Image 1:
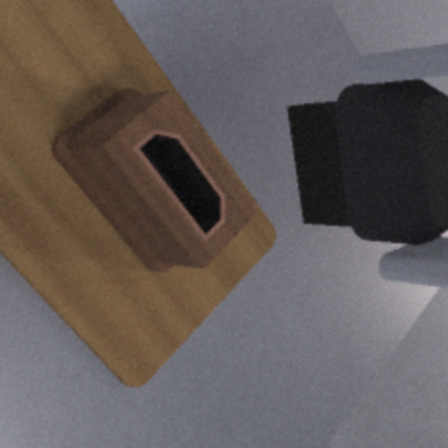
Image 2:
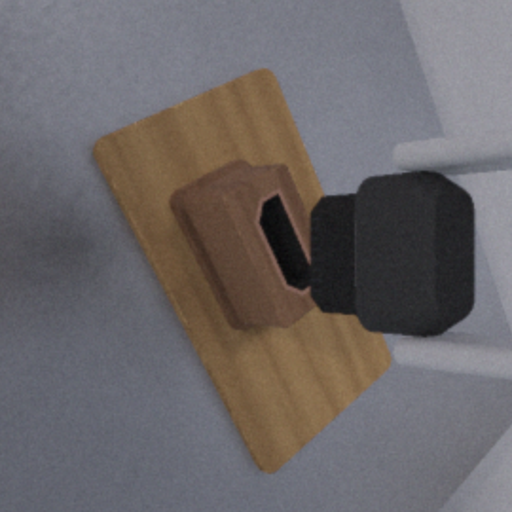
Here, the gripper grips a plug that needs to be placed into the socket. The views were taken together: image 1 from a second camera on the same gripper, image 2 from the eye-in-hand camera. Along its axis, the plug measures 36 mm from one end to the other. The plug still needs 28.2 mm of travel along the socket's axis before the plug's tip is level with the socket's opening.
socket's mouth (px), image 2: (285, 246)
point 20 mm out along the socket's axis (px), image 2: (340, 247)
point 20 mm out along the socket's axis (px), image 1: (239, 180)
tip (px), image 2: (324, 254)
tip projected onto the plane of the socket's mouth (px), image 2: (244, 252)

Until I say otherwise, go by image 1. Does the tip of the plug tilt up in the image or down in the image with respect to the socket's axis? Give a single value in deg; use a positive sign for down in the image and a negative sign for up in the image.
-1
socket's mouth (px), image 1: (186, 180)
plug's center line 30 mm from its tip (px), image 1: (418, 161)
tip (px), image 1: (309, 162)

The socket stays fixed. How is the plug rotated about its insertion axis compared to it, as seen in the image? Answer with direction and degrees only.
clockwise 29 degrees

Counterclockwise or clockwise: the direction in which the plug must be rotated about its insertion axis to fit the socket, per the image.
counterclockwise
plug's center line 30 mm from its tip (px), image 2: (431, 253)
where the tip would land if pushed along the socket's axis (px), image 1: (230, 165)

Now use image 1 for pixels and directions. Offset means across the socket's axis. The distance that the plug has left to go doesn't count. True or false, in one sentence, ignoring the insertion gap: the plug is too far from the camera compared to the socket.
True, it is too far from the camera.

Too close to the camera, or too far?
Too far.
